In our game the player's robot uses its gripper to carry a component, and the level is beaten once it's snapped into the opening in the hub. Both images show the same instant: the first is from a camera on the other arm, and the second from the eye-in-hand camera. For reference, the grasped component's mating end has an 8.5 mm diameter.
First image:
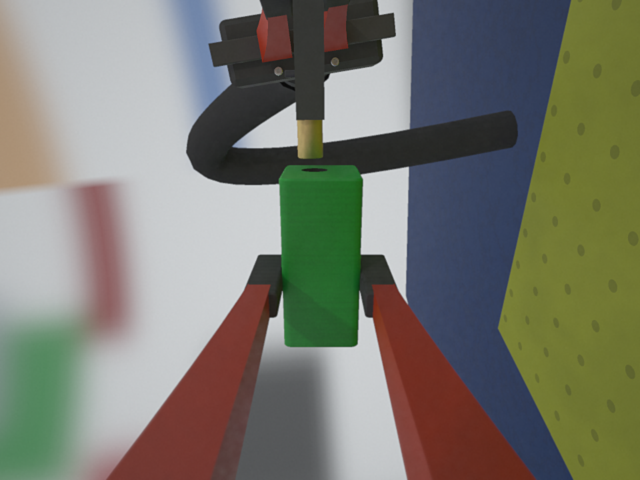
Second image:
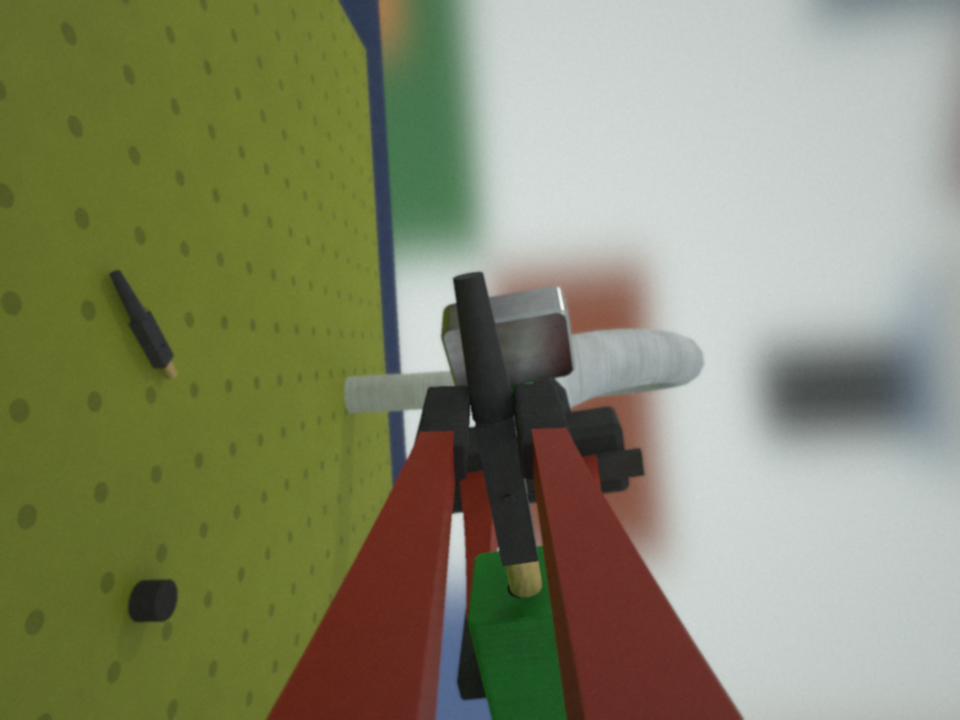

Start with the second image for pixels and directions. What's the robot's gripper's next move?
Shift the component 1 mm to the left and 5 mm away from the viewer. Then push it straight in.

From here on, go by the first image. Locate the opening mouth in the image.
(314, 169)

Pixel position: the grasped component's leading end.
(310, 157)

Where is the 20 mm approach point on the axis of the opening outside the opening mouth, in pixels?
(314, 106)

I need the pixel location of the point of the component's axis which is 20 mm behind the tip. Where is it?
(309, 95)

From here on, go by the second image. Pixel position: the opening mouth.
(523, 586)

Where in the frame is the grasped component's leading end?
(526, 587)

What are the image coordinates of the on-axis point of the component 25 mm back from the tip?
(510, 505)

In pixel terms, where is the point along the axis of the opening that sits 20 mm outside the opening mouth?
(510, 524)

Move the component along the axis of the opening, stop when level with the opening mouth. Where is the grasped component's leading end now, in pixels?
(528, 598)

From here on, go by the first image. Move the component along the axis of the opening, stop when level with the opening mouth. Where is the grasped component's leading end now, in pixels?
(310, 167)

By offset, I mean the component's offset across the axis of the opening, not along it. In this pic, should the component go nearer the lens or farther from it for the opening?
Nearer
